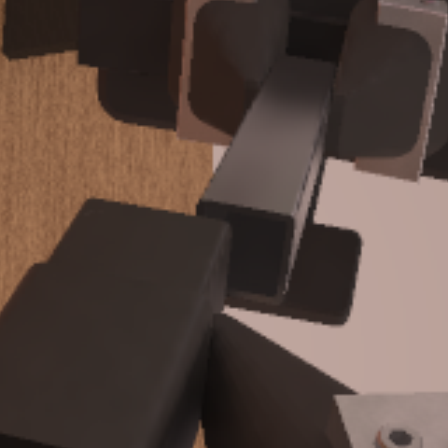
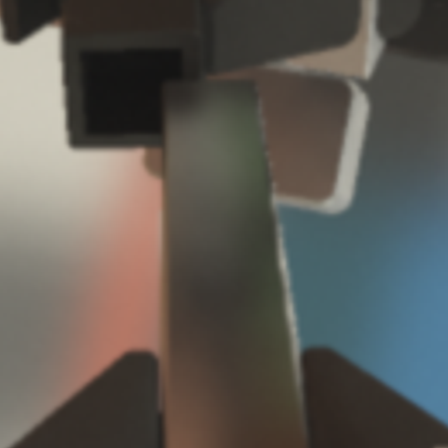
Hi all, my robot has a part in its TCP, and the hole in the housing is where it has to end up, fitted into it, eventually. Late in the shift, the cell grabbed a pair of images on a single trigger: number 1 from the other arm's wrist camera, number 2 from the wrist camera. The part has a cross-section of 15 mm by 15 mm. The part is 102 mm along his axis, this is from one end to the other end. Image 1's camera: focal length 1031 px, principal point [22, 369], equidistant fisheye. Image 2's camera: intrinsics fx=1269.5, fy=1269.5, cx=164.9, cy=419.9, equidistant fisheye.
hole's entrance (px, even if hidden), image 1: [153, 271]
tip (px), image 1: [240, 253]
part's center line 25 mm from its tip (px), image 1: [262, 196]
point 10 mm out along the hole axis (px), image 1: [169, 238]
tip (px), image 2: [209, 123]
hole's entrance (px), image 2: [132, 92]
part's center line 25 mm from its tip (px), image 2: [214, 193]
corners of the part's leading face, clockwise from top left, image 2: [162, 80], [257, 79], [255, 164], [163, 165]
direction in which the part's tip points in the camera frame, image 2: [0.00, -0.61, 0.79]
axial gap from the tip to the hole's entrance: 4.3 mm
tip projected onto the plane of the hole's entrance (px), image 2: [208, 109]
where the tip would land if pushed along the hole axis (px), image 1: [235, 268]
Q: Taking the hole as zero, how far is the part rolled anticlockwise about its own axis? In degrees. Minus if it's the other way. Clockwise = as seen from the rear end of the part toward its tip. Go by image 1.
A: 0
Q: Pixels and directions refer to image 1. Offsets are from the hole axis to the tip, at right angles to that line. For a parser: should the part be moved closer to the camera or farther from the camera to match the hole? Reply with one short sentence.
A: It should be moved farther from the camera.
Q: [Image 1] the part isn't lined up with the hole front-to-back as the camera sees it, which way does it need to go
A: back, away from the camera
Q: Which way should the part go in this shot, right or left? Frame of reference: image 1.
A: It should go left.
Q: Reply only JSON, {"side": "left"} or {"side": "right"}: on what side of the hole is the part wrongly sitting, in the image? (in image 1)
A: {"side": "right"}
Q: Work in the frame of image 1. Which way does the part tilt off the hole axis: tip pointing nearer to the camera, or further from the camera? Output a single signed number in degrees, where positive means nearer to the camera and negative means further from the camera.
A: 8
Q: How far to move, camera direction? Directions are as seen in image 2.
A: 3.5 mm toward the camera.
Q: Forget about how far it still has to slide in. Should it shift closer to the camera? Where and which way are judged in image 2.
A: Yes
